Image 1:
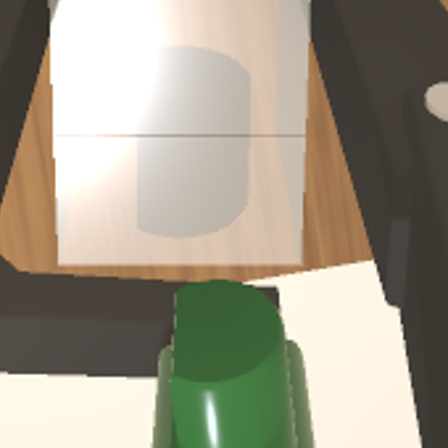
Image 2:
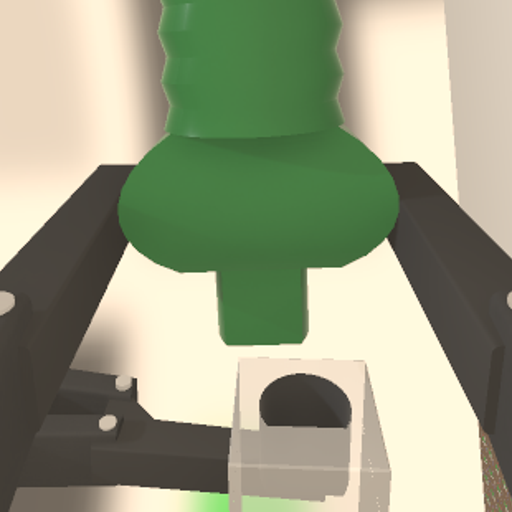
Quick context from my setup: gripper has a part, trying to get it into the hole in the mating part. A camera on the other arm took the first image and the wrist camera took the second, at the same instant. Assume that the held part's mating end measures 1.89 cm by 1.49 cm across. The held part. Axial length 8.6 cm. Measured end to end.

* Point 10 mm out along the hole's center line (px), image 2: (305, 364)
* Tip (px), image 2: (263, 331)

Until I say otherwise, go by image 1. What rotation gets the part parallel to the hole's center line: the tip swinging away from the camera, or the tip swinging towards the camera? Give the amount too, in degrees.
Towards, 2 degrees

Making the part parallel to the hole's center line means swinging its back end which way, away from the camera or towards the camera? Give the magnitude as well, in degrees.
Away, 2 degrees
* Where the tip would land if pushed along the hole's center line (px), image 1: (213, 232)
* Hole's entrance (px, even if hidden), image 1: (179, 190)
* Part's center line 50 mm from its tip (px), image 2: (253, 94)
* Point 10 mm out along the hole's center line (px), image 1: (179, 253)

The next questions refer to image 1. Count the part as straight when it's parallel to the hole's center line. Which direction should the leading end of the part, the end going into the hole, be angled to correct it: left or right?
right

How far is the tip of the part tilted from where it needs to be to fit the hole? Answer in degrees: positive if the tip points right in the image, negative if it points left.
-6°
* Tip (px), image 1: (212, 327)
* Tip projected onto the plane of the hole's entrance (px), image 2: (264, 389)
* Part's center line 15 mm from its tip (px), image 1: (224, 423)
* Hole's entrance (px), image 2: (304, 405)

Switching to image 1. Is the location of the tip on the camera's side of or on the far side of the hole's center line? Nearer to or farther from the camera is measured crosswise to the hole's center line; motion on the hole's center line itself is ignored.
Camera's side

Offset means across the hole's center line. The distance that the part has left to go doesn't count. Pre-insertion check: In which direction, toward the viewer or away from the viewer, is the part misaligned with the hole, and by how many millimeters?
Toward the viewer, 8 mm

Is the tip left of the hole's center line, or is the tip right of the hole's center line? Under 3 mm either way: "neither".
Right

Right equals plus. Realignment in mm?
-5 mm

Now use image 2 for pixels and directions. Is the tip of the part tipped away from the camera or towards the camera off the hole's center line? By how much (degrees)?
Towards, 6 degrees

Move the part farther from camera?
No

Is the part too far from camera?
Yes
